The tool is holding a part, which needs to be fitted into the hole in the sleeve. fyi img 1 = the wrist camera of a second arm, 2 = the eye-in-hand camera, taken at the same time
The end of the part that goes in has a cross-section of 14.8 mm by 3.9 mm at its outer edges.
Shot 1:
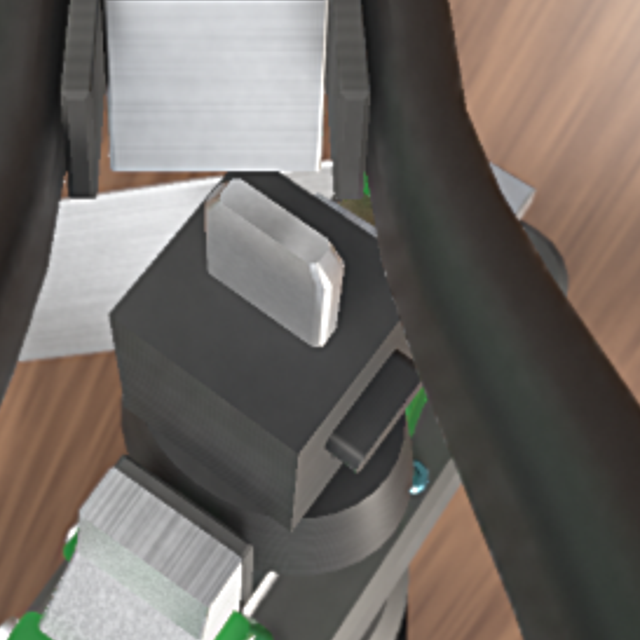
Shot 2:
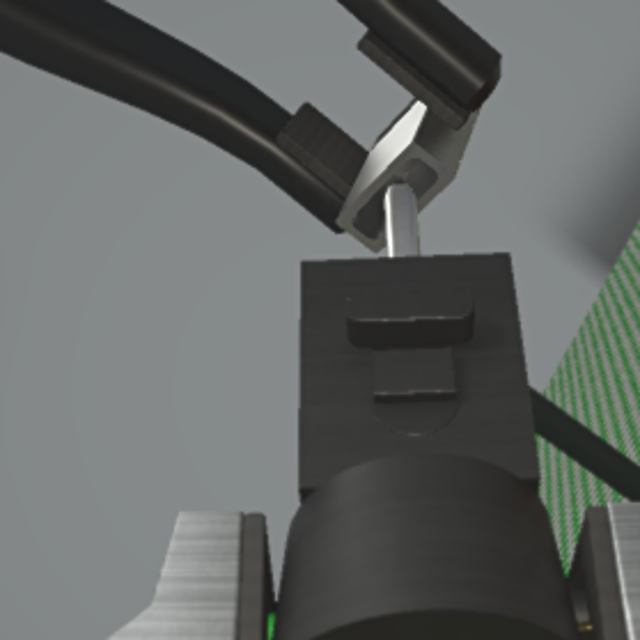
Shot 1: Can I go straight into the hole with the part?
Not yet. Tilt the part's tail end 19 degrees toward the viewer, pivoting on its leading end. Twist it 38 degrees clockwise, as seen from its tail end. Move the part 5.5 mm to the left. Then push it straight in.
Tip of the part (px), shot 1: (274, 221)
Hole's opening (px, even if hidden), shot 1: (215, 139)
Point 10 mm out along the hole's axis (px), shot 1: (215, 215)
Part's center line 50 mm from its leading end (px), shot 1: (267, 391)
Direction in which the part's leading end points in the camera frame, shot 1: [-0.01, -0.49, -0.87]
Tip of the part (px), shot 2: (400, 217)
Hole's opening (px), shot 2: (393, 199)
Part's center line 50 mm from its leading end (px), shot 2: (420, 552)
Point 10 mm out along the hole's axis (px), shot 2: (376, 238)
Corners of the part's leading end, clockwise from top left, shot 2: (387, 185), (411, 184), (412, 247), (389, 248)
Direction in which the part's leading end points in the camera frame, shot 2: [-0.01, -0.78, 0.62]
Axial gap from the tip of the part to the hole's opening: 10.7 mm
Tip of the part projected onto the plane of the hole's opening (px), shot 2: (417, 175)
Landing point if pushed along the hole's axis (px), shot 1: (276, 139)
